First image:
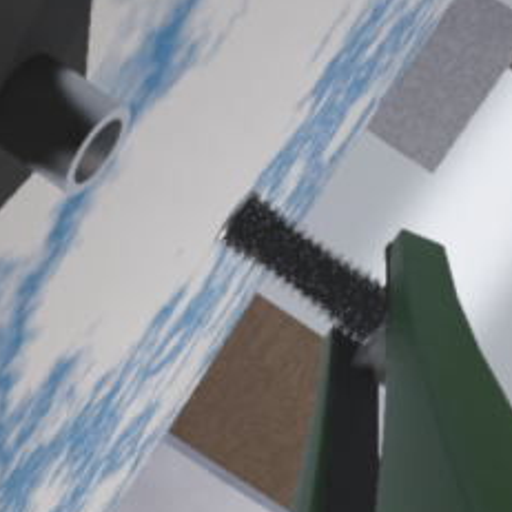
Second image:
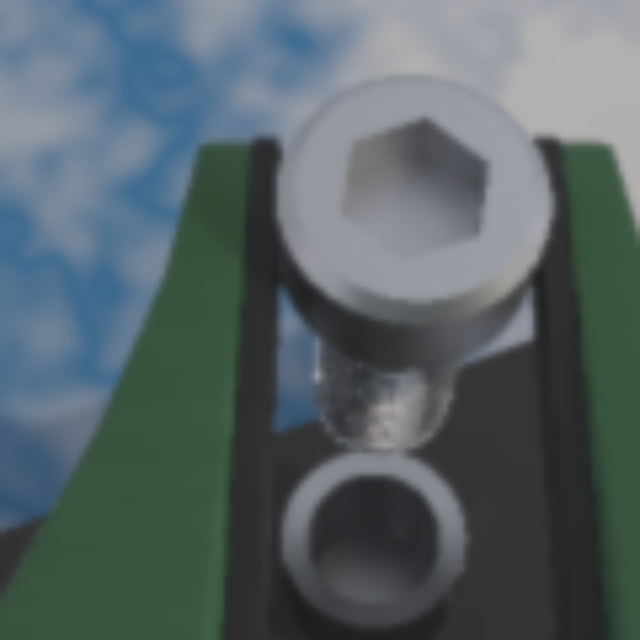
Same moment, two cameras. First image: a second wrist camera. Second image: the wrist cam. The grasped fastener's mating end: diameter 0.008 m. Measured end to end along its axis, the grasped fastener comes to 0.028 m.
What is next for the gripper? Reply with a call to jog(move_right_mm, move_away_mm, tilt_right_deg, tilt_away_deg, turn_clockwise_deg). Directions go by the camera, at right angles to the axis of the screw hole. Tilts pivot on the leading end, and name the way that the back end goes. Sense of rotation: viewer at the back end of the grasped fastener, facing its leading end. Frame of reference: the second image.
jog(0.2, -4.2, -2, 0, 0)

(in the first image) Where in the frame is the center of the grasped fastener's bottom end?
[234, 214]

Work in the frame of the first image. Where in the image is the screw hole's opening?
[98, 151]

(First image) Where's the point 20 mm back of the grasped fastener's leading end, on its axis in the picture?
[376, 316]

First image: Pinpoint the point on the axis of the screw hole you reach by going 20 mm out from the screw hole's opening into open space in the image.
[242, 249]

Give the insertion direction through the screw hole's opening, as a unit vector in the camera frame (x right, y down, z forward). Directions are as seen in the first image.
[-0.83, -0.56, -0.07]

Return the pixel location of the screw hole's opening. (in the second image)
[374, 537]

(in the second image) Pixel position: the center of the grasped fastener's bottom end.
[380, 392]

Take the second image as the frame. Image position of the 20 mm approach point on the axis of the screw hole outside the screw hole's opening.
[380, 445]

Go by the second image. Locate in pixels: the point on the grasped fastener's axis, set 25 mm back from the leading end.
[411, 214]

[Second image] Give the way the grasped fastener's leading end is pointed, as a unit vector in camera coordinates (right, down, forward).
[-0.05, 0.41, 0.91]

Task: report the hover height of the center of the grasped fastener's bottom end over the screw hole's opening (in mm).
17 mm

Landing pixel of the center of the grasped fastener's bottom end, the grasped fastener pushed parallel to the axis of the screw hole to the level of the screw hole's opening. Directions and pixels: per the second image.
[375, 475]

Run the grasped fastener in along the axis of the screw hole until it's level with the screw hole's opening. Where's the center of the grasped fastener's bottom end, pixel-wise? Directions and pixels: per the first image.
[118, 136]
